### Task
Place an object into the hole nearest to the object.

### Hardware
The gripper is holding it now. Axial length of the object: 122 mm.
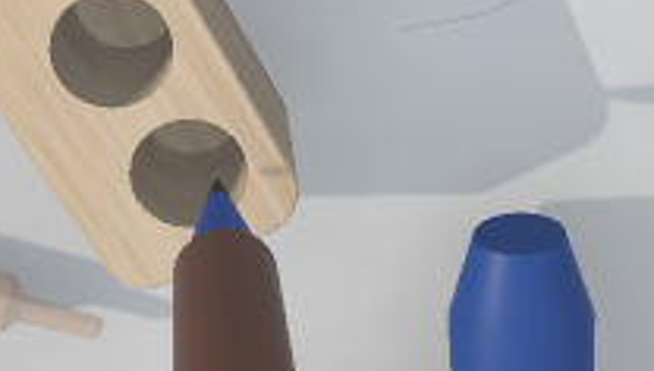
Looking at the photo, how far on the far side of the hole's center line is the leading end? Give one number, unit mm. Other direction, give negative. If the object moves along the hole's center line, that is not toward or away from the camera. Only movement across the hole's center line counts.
0
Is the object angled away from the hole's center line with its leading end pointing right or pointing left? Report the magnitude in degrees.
Left, 2°
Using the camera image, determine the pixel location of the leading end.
(217, 184)
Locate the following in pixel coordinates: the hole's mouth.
(188, 174)
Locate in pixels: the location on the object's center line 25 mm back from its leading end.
(223, 253)
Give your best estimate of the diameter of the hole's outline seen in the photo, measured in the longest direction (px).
119 px
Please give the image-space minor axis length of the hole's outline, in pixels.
108 px
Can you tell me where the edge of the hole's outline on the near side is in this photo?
(190, 118)
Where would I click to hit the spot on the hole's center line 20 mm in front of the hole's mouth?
(186, 227)
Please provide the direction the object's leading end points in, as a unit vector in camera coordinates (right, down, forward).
[-0.05, -0.57, 0.82]
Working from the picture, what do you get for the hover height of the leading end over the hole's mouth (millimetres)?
4 mm
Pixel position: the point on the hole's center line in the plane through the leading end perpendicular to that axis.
(188, 184)
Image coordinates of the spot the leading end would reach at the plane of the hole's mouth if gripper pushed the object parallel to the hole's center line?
(217, 173)
